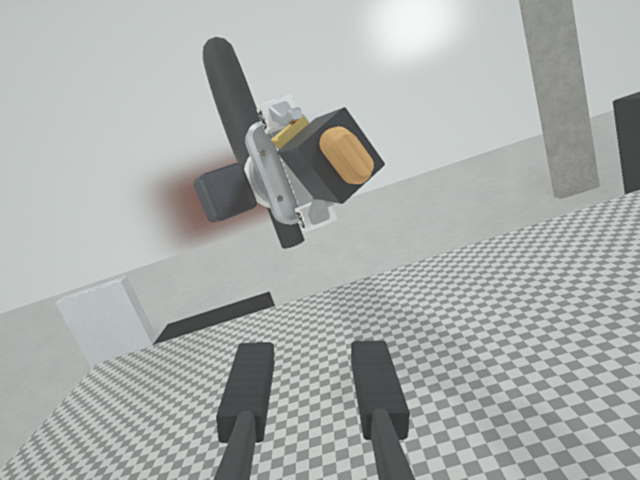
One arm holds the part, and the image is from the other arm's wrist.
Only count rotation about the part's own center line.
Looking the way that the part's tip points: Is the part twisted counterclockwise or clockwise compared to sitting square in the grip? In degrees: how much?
20° clockwise
